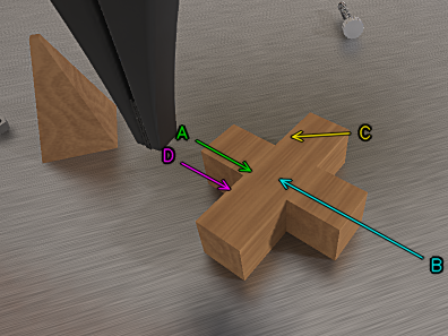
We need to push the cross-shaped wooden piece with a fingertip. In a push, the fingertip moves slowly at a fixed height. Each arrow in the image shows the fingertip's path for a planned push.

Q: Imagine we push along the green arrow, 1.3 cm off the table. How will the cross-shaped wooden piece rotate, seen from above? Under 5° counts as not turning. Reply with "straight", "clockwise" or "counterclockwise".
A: straight

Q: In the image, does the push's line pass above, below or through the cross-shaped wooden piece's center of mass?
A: Through it

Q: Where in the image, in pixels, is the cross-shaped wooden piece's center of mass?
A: (280, 187)

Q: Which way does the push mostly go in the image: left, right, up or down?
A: right

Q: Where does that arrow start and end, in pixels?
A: From (196, 140) to (250, 170)
